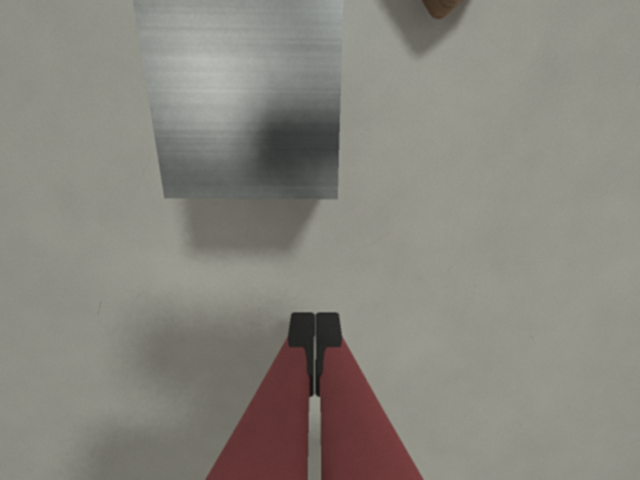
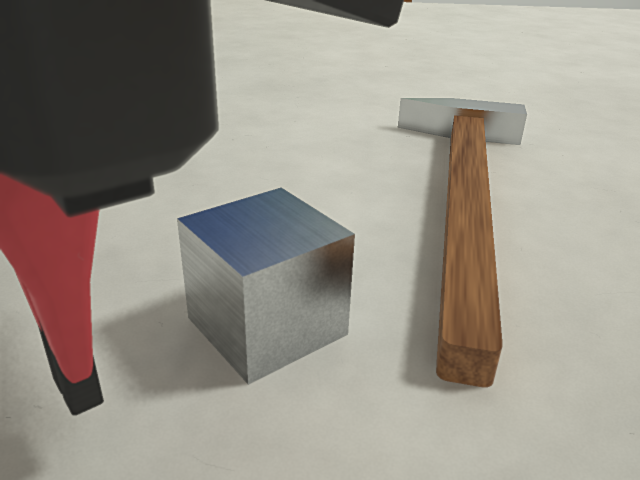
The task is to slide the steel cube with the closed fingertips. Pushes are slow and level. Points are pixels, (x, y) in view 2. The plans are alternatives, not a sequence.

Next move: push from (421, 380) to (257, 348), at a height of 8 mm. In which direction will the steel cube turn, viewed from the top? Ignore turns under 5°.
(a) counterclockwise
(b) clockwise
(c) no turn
b

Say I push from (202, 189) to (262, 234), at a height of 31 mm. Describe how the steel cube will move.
It slides, and turns clockwise by about 10° (seen from above).

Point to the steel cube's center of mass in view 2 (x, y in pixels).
(265, 278)

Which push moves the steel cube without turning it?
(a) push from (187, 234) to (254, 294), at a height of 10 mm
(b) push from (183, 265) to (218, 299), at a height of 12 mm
(a)

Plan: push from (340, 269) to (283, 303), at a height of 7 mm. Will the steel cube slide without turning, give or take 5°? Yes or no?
Yes

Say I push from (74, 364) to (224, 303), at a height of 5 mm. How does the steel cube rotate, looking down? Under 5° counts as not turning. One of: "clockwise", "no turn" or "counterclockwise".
clockwise
